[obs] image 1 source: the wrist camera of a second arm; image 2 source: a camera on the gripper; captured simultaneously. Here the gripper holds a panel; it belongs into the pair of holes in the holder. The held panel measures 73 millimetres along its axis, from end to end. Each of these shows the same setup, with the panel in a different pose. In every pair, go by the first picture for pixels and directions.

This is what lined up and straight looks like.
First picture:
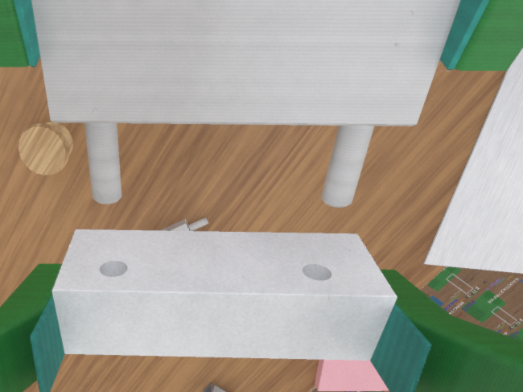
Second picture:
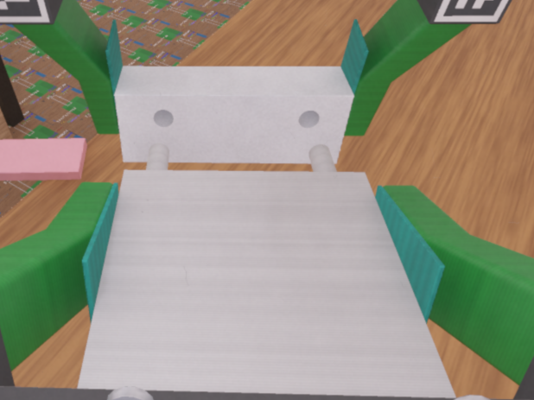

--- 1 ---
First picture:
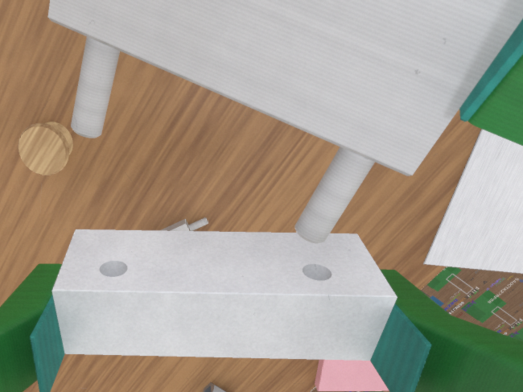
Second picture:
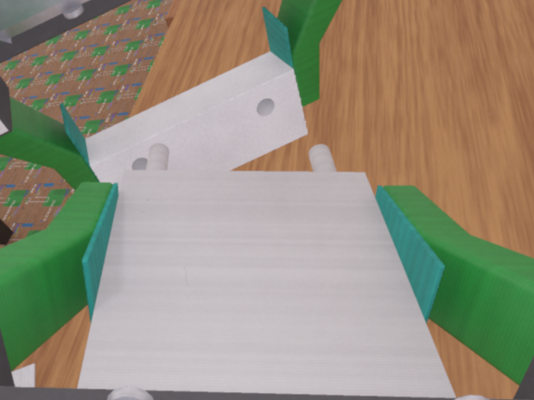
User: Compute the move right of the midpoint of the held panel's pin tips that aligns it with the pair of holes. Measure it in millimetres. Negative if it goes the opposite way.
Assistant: 5
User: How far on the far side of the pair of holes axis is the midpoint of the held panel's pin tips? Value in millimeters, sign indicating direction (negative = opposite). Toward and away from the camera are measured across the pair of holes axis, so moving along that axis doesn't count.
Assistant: -5
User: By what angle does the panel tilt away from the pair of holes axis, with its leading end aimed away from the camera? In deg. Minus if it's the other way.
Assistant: -2
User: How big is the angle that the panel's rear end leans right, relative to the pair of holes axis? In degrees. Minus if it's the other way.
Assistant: 17
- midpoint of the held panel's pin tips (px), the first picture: [193, 182]
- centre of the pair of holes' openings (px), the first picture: [214, 270]

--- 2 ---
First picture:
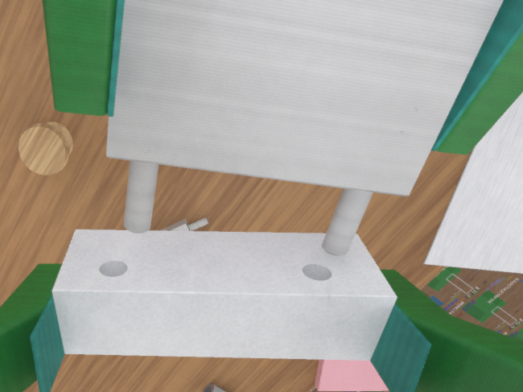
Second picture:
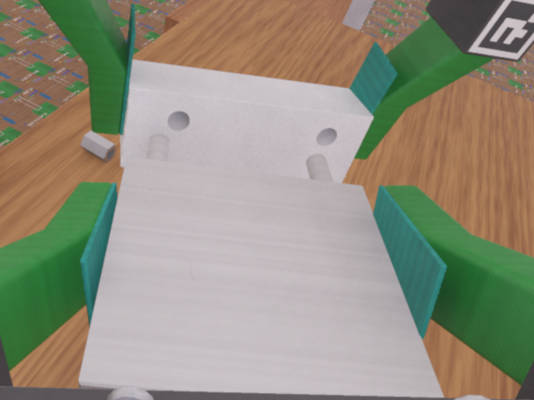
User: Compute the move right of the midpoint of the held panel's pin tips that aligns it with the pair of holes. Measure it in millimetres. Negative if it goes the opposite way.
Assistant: -4
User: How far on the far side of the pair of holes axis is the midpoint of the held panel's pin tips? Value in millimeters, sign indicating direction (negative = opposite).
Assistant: 5
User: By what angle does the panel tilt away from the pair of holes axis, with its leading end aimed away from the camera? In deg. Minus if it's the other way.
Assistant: -5
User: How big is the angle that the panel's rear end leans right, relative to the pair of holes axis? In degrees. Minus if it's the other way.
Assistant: 7
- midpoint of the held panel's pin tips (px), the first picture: [237, 240]
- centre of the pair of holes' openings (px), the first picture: [214, 270]

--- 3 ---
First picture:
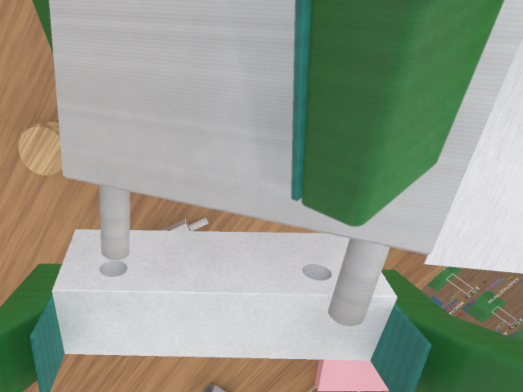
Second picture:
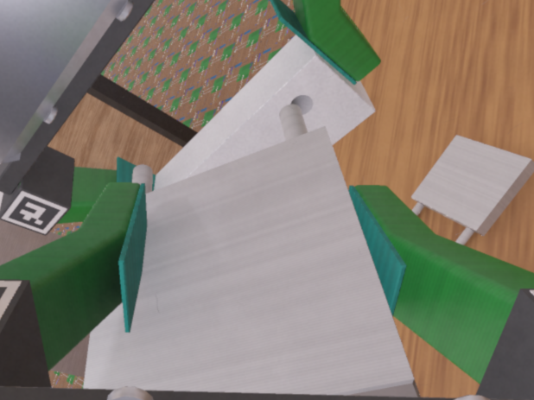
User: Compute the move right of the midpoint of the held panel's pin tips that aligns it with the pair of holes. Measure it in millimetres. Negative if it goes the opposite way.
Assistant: -1
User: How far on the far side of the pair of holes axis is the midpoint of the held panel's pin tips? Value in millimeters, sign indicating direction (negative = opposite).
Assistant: -13
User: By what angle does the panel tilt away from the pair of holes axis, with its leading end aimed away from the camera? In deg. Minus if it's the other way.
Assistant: -6
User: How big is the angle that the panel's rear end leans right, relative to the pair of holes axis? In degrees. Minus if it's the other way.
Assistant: 2
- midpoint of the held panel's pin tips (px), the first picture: [219, 283]
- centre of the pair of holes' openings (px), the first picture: [214, 270]

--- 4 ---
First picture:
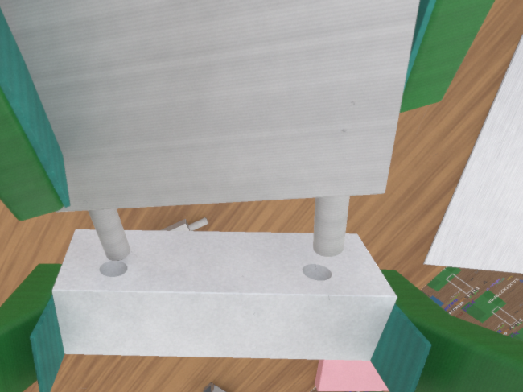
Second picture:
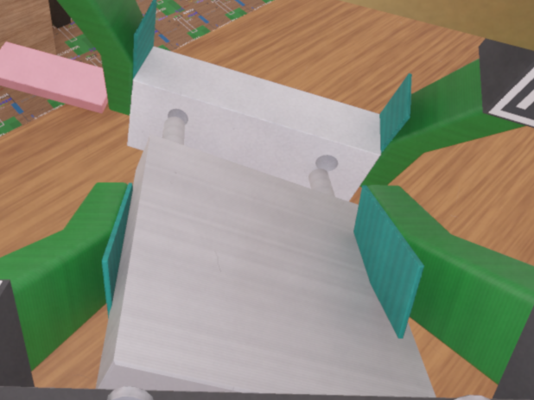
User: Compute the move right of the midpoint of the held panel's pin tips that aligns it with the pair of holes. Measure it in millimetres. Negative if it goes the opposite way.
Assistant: 0
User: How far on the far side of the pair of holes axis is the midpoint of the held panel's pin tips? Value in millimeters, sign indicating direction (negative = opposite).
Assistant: 0
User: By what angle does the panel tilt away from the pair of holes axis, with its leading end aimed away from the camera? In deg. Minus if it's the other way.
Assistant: 9
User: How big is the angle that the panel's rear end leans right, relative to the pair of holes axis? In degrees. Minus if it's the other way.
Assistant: -11
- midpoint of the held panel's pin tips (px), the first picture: [216, 252]
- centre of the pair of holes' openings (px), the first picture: [214, 270]

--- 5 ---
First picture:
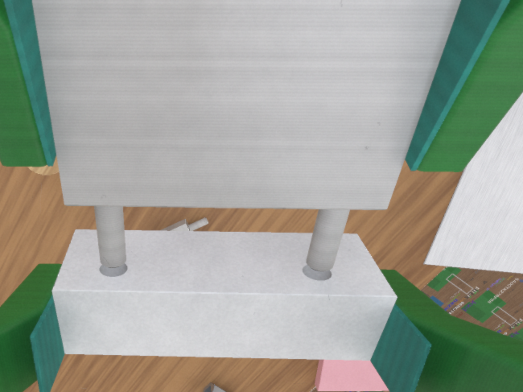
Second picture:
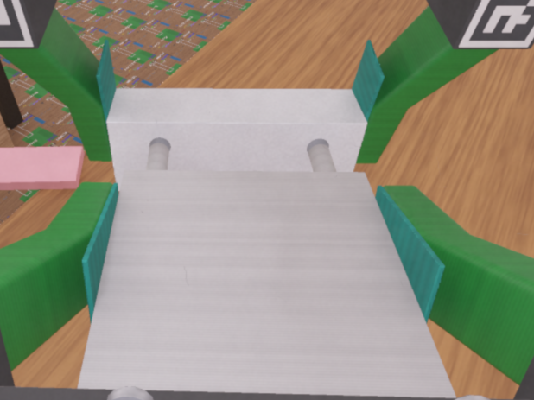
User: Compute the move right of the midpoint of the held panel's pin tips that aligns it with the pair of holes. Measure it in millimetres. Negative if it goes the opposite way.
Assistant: 0
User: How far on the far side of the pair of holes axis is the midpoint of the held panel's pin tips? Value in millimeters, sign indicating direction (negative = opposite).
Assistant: 0
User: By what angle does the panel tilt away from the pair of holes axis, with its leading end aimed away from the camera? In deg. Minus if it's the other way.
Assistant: 0
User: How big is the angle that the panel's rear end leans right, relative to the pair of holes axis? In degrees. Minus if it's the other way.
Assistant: 0
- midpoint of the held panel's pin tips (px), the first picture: [215, 263]
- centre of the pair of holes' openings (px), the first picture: [214, 270]
